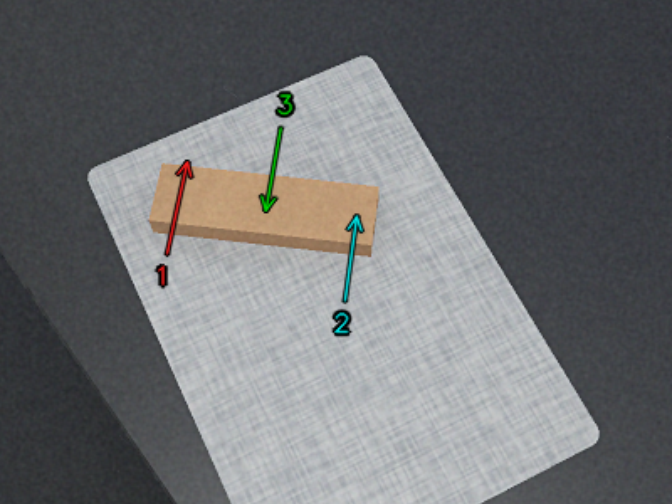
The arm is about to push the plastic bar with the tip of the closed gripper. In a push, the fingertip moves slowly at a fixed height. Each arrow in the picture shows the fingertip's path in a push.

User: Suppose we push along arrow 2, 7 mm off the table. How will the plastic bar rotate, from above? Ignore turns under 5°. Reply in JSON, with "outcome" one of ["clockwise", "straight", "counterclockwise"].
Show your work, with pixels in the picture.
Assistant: The push goes from (345, 300) to (356, 216).
In the picture, it goes mostly up.
The center of mass is at (265, 209).
The push's line passes right of the center of mass.
Pushing up, right of the center of mass, turns it counterclockwise.
Answer: {"outcome": "counterclockwise"}
